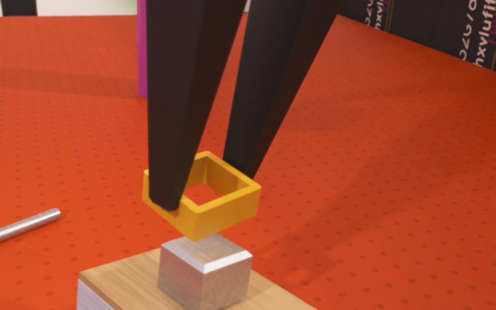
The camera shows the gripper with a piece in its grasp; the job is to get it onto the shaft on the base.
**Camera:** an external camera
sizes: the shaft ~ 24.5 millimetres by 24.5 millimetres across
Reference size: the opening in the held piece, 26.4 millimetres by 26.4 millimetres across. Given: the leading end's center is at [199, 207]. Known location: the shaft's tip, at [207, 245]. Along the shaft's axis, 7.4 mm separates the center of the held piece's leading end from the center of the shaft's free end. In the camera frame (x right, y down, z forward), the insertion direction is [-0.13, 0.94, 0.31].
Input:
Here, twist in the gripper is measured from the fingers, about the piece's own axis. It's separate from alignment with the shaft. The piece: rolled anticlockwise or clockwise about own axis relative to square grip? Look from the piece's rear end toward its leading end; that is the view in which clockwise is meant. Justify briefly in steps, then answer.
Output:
Across its leading end, its midline runs from [165, 220] to [230, 194]
Square in the fingers, that would run from [167, 222] to [227, 193]
So it's rolled about 4° clockwise
Final answer: clockwise
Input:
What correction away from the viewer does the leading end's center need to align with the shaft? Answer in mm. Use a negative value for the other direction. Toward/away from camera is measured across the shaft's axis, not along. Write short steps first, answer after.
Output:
Leading end at [199, 207], shaft at [207, 245]
Gap along the axis ≈ 7.4 mm
Pushed straight on, it lands at [197, 223]
Its miss has a component of 20.5 px away from the viewer
Scale that way ≈ 1.14 px/mm
Offset = 20.5 / 1.14 = 18.0 mm
Final answer: -18.0
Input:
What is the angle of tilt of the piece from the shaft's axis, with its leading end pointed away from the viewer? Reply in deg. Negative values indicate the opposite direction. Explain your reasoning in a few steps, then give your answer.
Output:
Leading end at [199, 207]
10 mm back along its center line: [202, 186]
If it were straight, that would be at [202, 183]
The difference has a component of 1.8 px toward the viewer
At about 0.93 px/mm, that's 1.8 / 0.93 = 1.9 mm
Its rear end leans asin(1.9 / 10) = 11° that way, so its leading end points away from the viewer
Final answer: +11
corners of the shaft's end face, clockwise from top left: [169, 241], [210, 229], [246, 250], [204, 264]
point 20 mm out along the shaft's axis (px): [213, 196]
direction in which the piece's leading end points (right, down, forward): [-0.15, 0.87, 0.48]
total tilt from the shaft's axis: 11 deg
